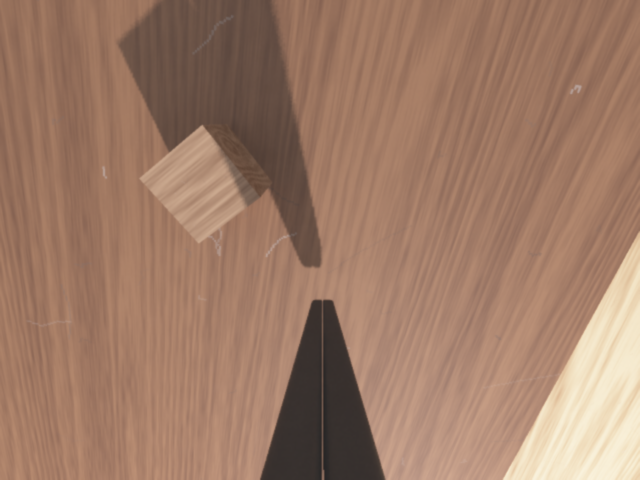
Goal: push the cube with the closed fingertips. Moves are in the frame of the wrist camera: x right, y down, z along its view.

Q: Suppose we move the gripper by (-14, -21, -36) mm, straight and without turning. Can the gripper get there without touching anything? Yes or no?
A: Yes
